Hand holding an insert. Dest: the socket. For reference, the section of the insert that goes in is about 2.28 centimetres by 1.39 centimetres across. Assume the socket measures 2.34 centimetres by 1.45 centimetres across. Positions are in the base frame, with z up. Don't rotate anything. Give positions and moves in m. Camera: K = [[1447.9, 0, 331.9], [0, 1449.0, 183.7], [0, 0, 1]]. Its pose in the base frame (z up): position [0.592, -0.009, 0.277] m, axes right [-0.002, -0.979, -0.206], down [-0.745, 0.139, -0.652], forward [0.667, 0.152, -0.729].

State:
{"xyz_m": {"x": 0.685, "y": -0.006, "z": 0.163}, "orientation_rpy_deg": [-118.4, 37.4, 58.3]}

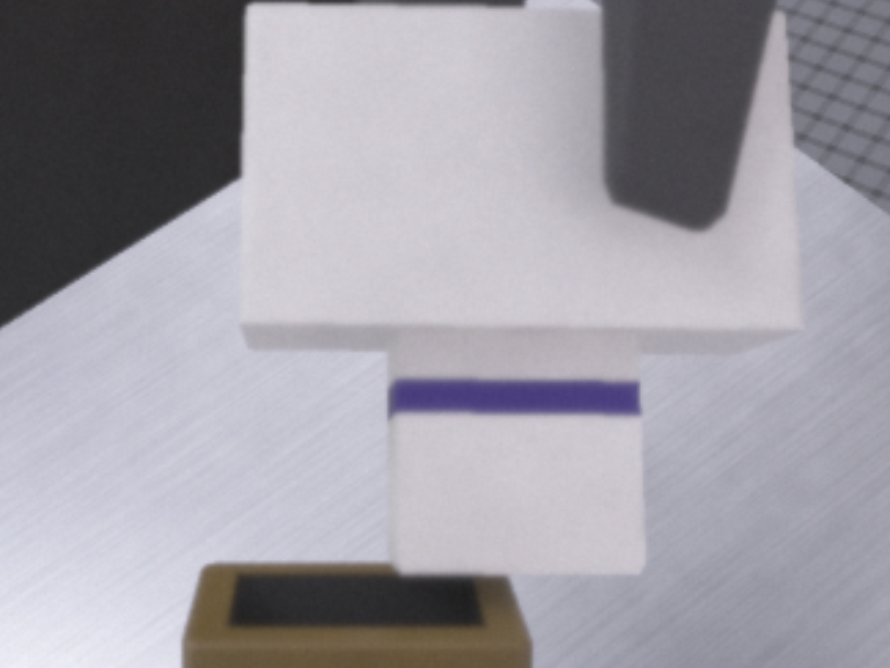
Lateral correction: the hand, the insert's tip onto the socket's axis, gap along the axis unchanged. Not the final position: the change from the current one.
{"x": -0.001, "y": 0.014, "z": 0.004}
